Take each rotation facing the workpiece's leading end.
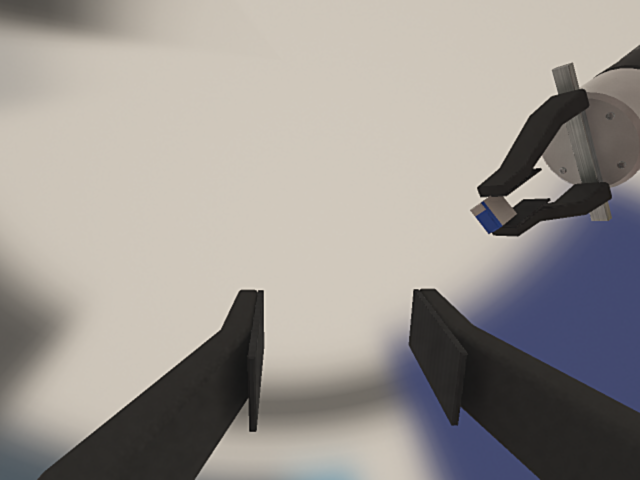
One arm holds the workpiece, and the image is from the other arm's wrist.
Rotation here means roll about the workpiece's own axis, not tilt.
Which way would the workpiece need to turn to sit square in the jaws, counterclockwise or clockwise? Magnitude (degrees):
25° clockwise
